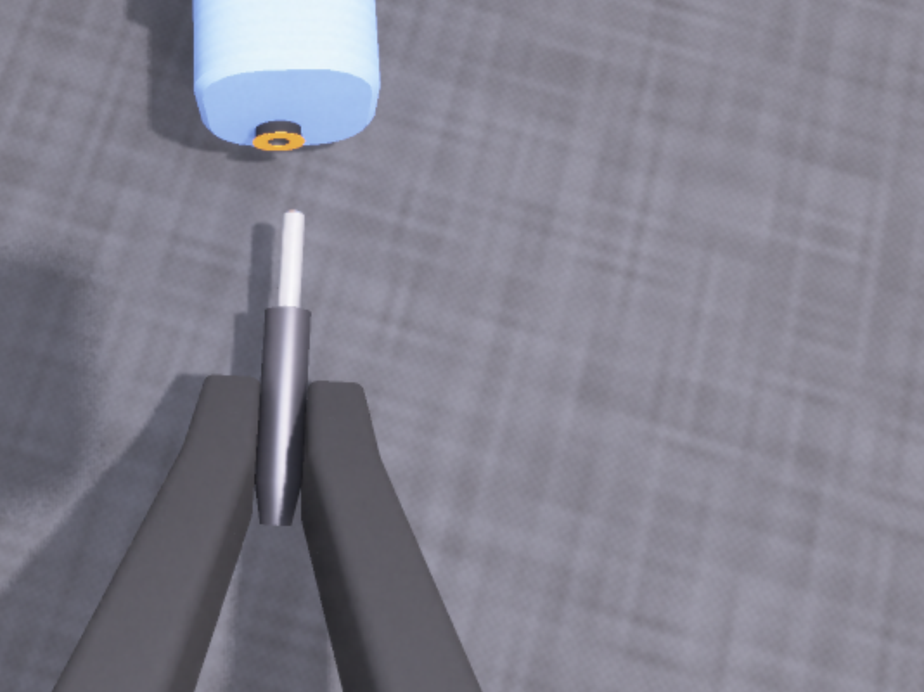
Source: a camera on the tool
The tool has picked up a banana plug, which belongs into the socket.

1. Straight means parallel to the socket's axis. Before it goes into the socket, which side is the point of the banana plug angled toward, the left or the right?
It's angled toward the right.

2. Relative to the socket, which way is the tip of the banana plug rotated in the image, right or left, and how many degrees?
Right, 5 degrees

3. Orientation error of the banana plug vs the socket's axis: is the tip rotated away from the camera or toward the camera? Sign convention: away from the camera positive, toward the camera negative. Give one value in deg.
0

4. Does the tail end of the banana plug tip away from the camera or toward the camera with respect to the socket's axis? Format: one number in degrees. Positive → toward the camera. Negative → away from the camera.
0

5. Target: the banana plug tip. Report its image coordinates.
x=293, y=212

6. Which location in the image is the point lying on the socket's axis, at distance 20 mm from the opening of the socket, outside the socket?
x=282, y=247

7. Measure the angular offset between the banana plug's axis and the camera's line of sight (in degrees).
74°

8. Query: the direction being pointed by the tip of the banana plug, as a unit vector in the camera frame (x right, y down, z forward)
[0.05, -0.97, 0.25]

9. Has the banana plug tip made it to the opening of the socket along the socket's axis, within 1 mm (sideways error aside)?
no

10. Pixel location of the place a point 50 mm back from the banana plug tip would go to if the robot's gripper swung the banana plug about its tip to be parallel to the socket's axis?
x=304, y=500

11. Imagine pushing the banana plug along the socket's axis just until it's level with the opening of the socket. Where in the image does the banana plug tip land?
x=291, y=140

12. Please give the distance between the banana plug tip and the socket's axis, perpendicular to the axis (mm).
2.3 mm
